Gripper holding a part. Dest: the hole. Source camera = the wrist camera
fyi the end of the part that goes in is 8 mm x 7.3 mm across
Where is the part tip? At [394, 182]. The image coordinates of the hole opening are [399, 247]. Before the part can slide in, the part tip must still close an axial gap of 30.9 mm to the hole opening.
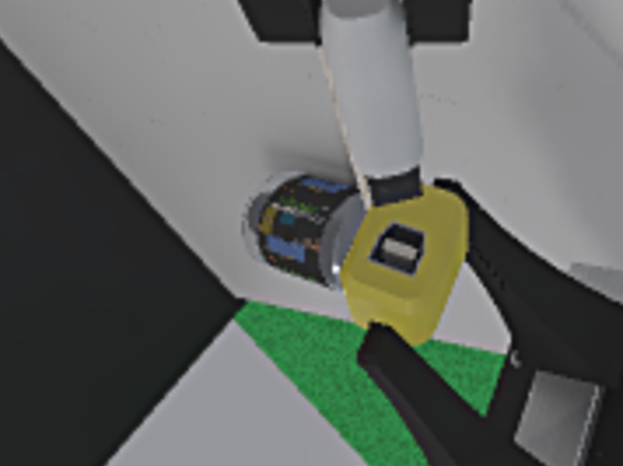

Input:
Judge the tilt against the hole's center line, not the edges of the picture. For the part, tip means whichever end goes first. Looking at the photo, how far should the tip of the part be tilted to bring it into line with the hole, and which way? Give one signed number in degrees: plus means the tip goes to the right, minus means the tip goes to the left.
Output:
-2°

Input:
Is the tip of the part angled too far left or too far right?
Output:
Too far right

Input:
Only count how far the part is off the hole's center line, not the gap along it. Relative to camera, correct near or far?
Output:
Far

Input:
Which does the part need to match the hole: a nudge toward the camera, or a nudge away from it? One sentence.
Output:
It needs a nudge away from the camera.

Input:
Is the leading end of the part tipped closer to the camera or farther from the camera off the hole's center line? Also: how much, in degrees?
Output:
Closer, 1°

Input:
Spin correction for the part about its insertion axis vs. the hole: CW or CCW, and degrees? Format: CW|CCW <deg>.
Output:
CW 35

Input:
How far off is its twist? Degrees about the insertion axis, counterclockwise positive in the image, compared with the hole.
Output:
+35
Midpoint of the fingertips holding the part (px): [366, 30]
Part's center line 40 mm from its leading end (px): [367, 45]
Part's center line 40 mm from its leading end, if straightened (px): [377, 48]
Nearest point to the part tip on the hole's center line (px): [389, 176]
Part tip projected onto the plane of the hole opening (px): [404, 253]
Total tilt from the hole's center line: 2°
